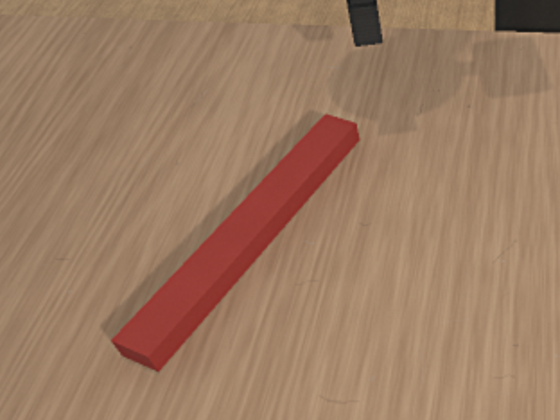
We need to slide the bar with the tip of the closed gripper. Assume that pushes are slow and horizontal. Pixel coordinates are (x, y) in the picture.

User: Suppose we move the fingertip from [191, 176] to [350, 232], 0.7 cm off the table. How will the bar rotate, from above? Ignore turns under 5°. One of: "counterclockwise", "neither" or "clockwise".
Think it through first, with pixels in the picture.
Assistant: In the picture, it goes mostly right.
The center of mass is at [252, 226].
The push's line passes above the center of mass.
Pushing right, above the center of mass, turns it clockwise.
Answer: clockwise
